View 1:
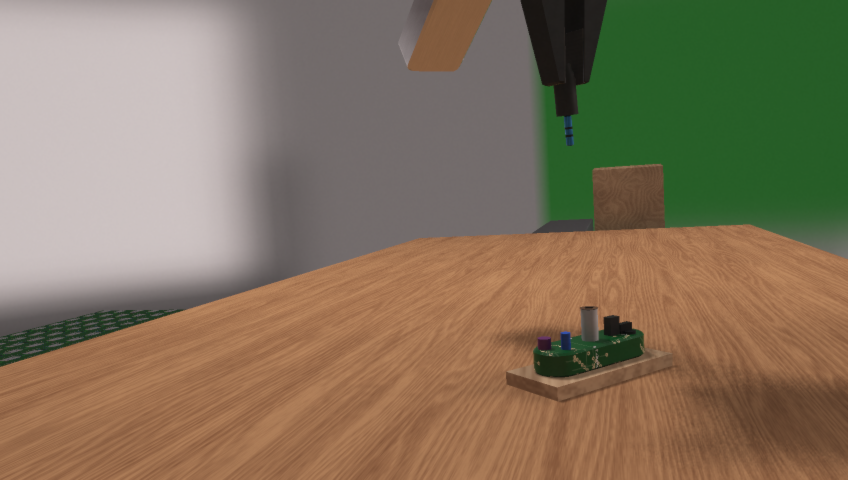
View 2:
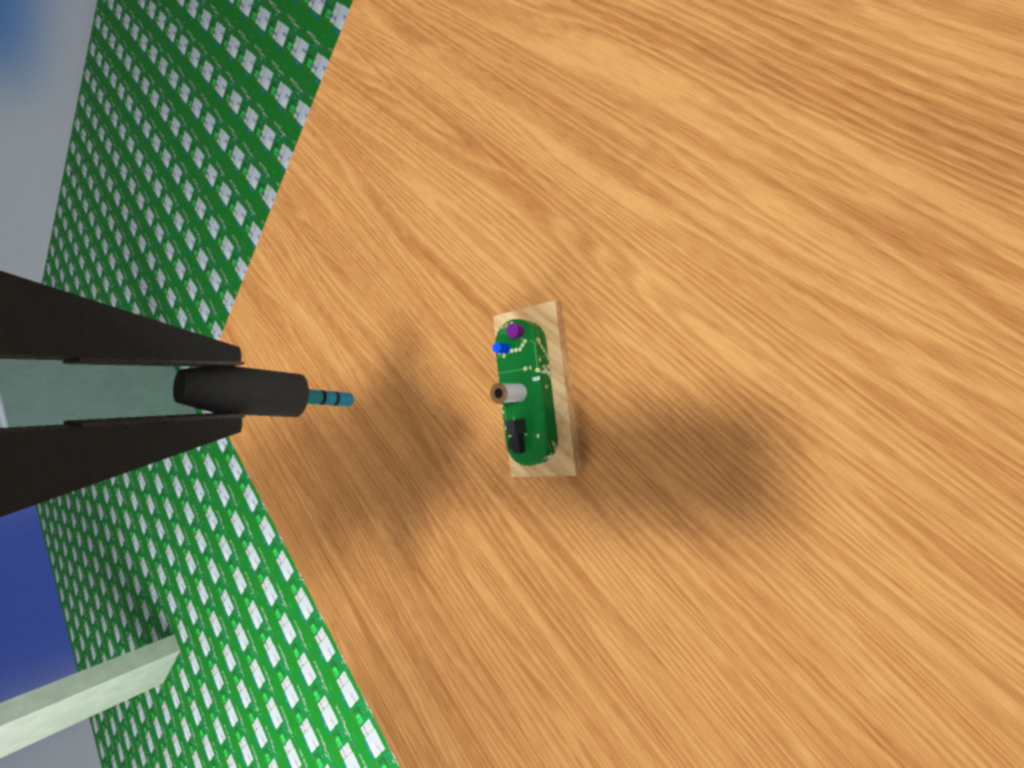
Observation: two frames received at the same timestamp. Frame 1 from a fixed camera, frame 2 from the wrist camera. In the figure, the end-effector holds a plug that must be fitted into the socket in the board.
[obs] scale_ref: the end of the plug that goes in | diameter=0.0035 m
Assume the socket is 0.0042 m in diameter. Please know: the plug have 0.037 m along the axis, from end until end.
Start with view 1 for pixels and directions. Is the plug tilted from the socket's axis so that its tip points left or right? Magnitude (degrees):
right, 3°
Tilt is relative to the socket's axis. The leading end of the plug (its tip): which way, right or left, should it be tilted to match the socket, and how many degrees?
Left, 3°
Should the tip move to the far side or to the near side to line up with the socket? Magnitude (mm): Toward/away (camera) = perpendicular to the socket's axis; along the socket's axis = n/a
near side, 6.1 mm
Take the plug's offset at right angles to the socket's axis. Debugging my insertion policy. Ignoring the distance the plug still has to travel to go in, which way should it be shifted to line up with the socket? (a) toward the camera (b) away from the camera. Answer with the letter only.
a
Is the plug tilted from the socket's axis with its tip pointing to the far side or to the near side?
far side
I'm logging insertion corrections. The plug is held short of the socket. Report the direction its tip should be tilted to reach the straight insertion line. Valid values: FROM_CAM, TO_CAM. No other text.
TO_CAM
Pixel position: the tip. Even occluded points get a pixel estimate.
(570, 145)
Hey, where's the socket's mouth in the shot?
(588, 307)
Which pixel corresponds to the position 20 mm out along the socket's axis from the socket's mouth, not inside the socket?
(587, 264)
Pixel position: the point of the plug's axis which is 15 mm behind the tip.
(567, 113)
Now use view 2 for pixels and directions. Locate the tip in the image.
(351, 399)
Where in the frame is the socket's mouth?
(498, 393)
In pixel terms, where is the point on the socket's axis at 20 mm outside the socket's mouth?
(466, 394)
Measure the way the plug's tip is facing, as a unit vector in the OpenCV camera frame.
[0.60, 0.10, 0.79]
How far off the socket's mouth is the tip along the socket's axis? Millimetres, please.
75.1 mm
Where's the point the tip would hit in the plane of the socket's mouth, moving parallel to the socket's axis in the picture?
(515, 392)
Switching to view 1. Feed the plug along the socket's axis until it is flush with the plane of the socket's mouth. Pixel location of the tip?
(577, 305)
